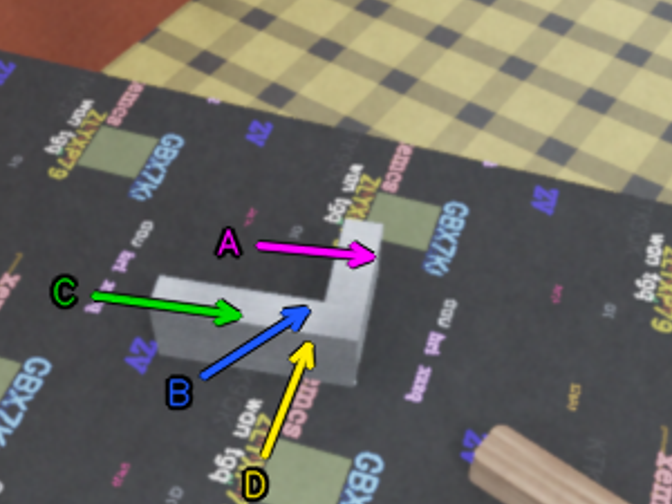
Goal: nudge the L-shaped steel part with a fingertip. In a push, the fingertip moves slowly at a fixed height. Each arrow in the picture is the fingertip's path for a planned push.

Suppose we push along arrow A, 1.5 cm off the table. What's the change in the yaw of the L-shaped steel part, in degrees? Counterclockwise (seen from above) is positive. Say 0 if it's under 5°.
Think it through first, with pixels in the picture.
The push goes from (259, 245) to (370, 256).
In the picture, it goes mostly right.
The center of mass is at (292, 316).
The push's line passes above the center of mass.
Pushing right, above the center of mass, turns it clockwise.
Answer: -16
